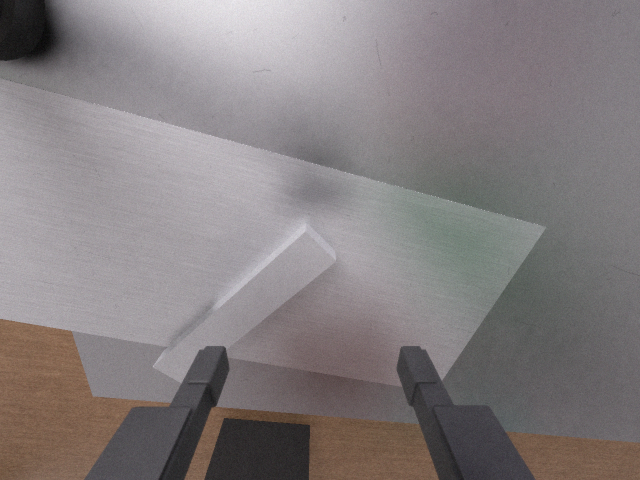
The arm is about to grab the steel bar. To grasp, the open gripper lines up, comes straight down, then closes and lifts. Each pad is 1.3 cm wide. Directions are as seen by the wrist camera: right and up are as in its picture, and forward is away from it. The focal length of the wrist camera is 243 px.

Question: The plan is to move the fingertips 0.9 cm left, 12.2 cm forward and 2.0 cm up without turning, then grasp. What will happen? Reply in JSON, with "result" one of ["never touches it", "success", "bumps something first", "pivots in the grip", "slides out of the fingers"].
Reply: {"result": "bumps something first"}

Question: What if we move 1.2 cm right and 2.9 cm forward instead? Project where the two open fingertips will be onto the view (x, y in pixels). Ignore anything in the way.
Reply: [267, 333] and [402, 333]

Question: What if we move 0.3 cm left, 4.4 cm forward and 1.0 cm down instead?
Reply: [249, 339] and [371, 339]
